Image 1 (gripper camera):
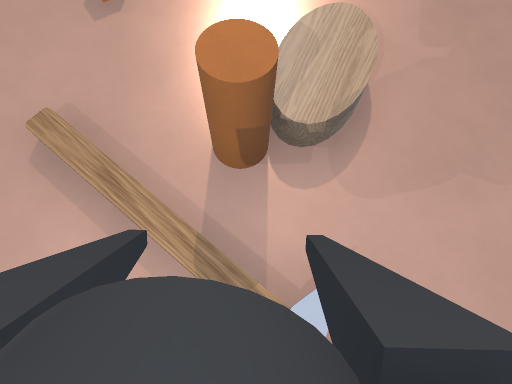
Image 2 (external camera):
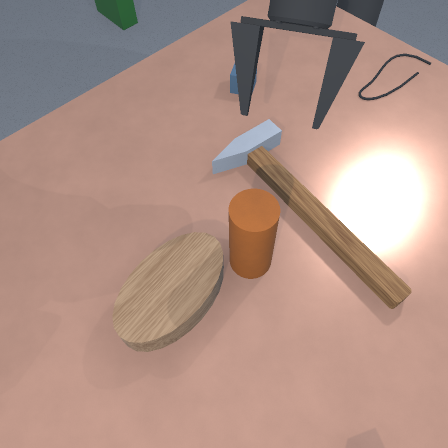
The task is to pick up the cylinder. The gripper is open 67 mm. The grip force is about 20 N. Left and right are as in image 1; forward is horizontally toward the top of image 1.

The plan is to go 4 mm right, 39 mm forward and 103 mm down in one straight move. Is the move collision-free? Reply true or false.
false
